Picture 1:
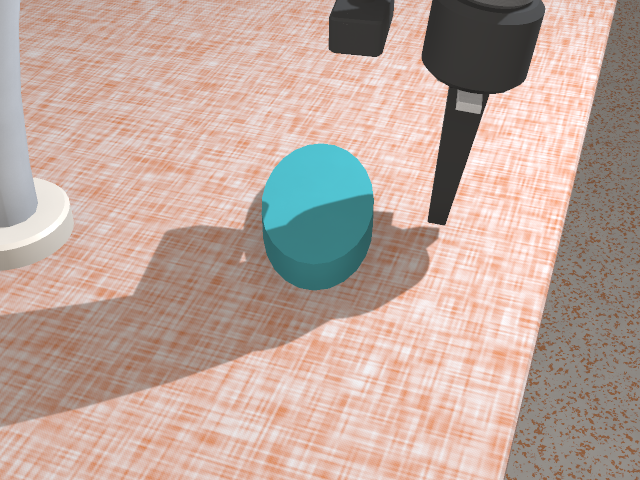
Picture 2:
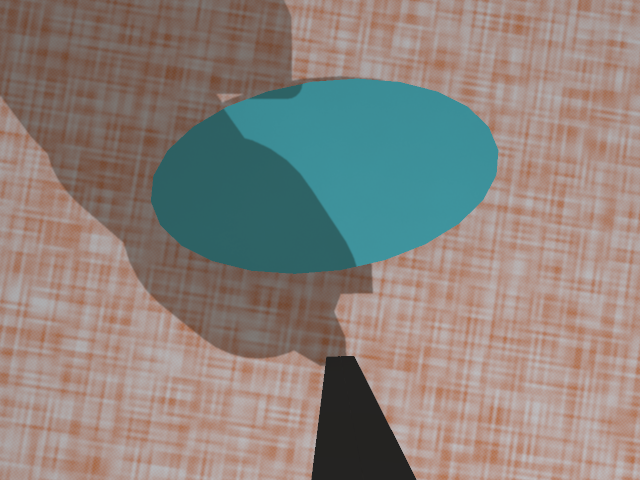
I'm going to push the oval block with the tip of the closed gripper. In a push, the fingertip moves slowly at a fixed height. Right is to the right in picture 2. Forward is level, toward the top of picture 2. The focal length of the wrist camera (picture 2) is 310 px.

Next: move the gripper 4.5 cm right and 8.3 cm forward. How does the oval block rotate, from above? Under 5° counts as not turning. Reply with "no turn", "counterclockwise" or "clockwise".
counterclockwise

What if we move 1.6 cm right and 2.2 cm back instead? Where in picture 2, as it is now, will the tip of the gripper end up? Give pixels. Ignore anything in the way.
(375, 416)

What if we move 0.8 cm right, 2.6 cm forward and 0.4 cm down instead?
(356, 308)
